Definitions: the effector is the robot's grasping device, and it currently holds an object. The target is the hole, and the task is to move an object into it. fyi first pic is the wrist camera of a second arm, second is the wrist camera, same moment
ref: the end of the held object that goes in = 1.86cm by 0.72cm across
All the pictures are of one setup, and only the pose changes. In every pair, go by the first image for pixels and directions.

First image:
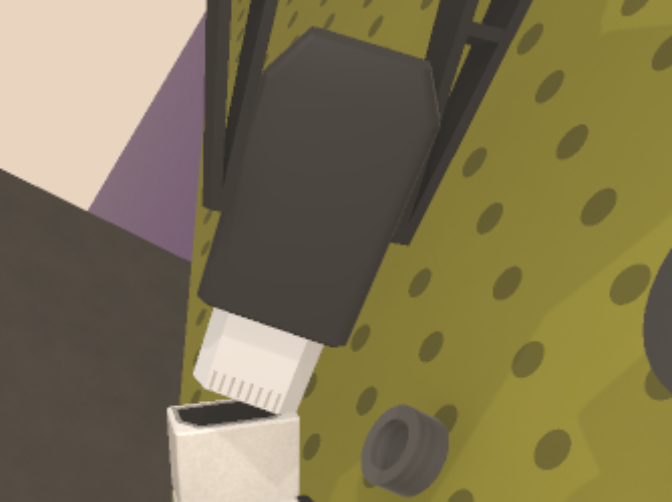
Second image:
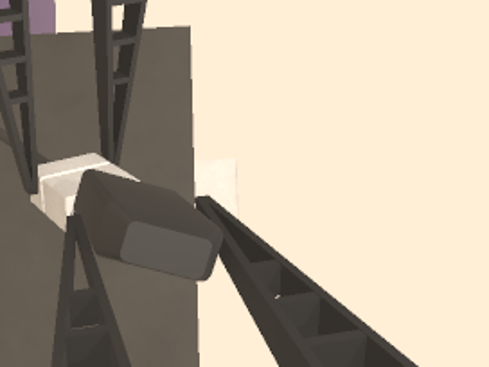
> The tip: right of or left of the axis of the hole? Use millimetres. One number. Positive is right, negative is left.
2.3
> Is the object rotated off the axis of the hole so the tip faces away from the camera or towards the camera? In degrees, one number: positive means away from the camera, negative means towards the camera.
6

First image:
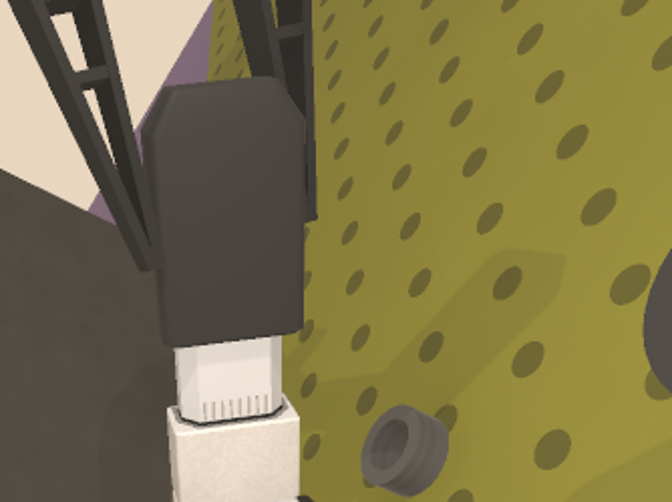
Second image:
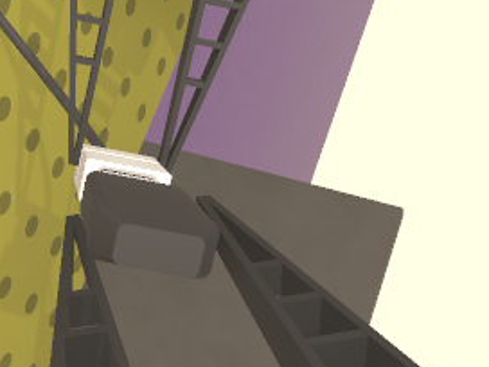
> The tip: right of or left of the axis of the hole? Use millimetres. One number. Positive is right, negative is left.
0.0
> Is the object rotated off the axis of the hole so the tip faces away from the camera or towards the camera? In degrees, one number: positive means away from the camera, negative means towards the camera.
-1

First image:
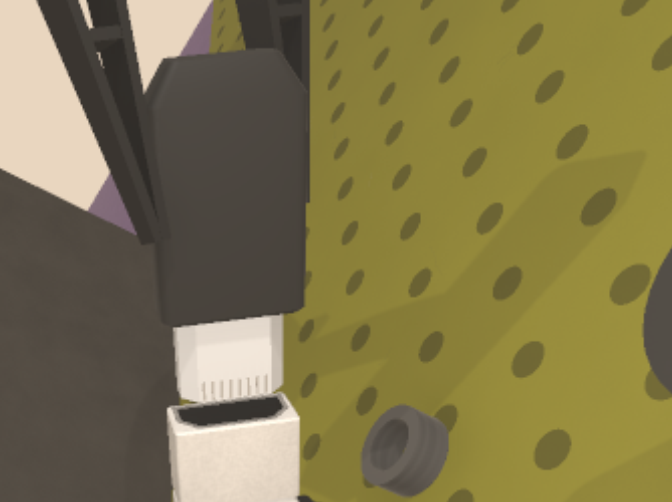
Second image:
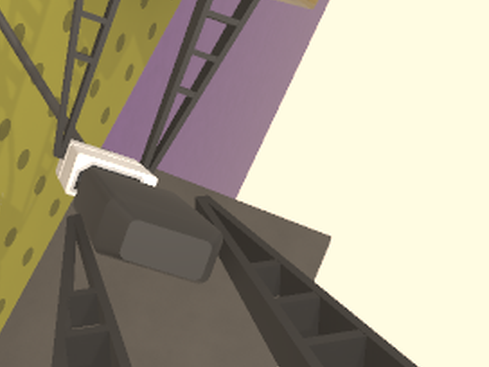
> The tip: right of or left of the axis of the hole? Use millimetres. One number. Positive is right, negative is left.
0.0
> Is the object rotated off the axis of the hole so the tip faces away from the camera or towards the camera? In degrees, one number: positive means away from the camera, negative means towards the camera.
0

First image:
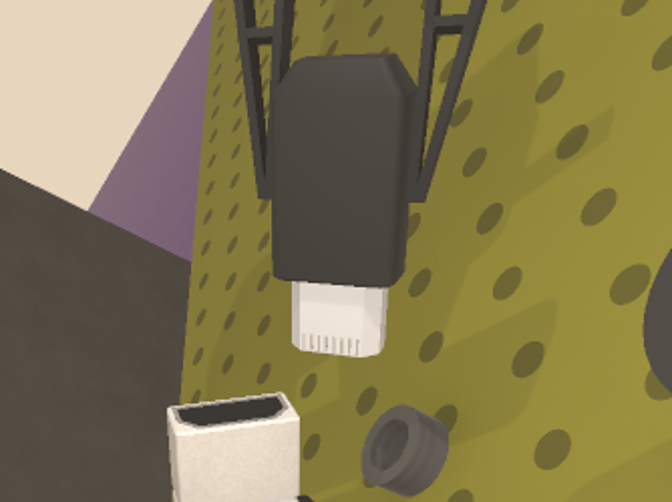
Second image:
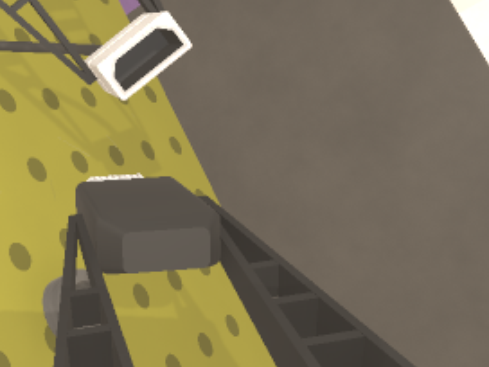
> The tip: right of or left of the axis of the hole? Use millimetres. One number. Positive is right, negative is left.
19.9
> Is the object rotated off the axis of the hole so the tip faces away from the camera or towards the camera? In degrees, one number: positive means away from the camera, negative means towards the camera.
0
